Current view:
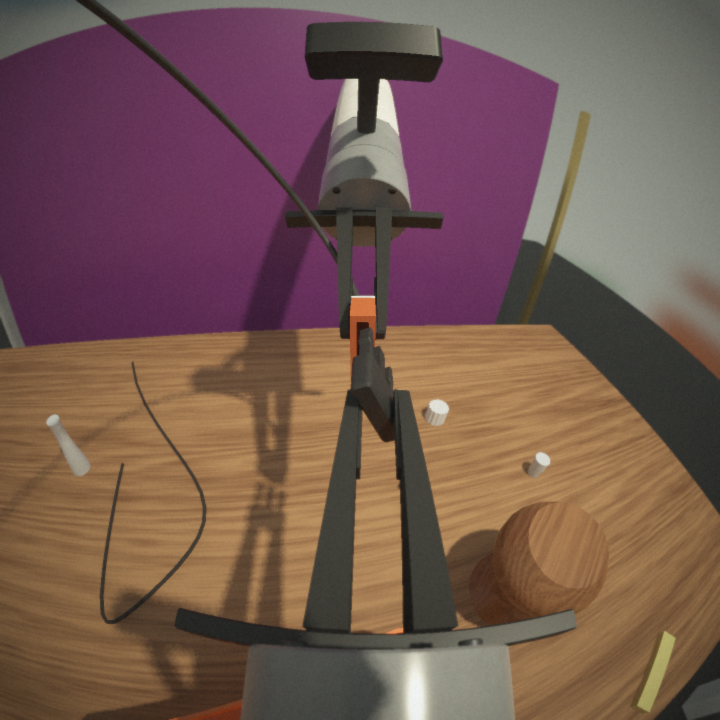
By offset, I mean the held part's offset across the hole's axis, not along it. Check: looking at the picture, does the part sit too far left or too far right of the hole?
Too far right

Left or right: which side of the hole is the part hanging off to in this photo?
right

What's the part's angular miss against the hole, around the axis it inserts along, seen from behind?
23 degrees counterclockwise

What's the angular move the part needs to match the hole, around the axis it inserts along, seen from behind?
23 degrees clockwise

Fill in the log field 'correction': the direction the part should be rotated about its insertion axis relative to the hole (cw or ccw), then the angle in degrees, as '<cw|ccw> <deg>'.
cw 23

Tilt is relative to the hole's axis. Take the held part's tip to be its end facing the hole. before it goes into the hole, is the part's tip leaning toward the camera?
yes

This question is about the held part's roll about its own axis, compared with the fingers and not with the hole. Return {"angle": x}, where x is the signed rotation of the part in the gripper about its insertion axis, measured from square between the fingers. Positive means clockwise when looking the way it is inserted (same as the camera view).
{"angle": -23}

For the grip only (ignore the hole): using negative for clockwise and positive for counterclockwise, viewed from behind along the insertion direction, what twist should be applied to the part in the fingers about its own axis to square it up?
-23°

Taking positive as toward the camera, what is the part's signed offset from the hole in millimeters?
+5.3 mm

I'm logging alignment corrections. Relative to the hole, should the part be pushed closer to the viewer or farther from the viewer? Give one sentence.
It should be pushed farther from the viewer.
